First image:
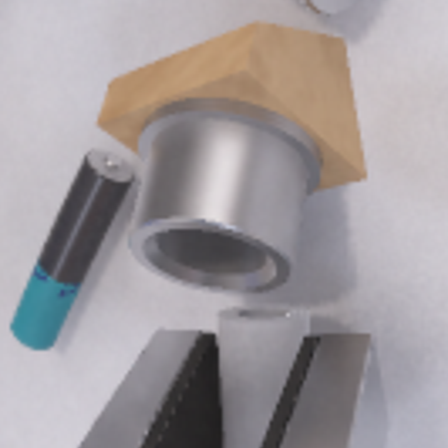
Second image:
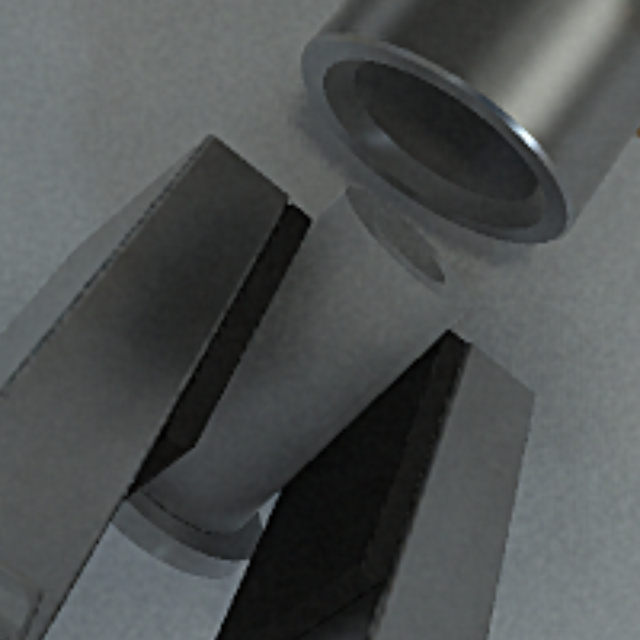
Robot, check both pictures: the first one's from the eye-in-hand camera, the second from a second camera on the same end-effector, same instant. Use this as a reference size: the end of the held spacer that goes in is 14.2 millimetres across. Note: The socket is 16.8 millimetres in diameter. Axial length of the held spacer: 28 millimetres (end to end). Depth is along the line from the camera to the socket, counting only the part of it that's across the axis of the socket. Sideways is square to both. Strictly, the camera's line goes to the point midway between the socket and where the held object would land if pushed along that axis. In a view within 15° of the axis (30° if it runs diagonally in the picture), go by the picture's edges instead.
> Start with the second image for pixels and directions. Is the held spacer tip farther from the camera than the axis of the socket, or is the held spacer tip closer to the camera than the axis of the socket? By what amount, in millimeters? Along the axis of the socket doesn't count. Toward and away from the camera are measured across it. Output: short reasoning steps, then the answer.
The second image: tip at (409, 247), socket at (434, 148)
The first image: tip at (263, 312), socket at (209, 261)
Let g be the gap along the axis, d the offset away from the second image's camera, and s the offset to the right in the second image
s ≈ 3.2 mm
In the second image it looks 7.8 mm out along the axis: 0.92 g + 0.38 d - 0.01 s = 7.8
In the first image it looks 9.5 mm across the axis (right is positive): 0.66 d + 0.75 s = 9.5
Solving: g = 4.1 mm, d = 10.8 mm
Final answer: Farther, 10.8 mm
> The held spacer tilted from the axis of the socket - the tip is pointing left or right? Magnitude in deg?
Right, 10 deg
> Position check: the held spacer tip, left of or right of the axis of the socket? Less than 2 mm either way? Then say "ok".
Right
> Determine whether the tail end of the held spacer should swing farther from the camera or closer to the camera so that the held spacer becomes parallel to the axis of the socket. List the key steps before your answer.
If it were straight, the held spacer would be seen about 71° from end-on
It's seen about 102° from end-on
Its tail end leans 102 - 71 = 31° farther from the camera, so its tip points closer to the camera
Final answer: Closer
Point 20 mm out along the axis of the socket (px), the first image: (186, 394)
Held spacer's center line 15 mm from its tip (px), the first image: (267, 409)
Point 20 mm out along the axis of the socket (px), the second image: (275, 357)
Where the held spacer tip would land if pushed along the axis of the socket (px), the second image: (436, 210)
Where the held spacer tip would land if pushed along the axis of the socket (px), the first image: (267, 288)
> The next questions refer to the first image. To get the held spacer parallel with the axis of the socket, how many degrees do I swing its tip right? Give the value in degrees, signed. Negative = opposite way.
11
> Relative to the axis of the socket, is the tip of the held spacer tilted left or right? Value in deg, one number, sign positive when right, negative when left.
-11
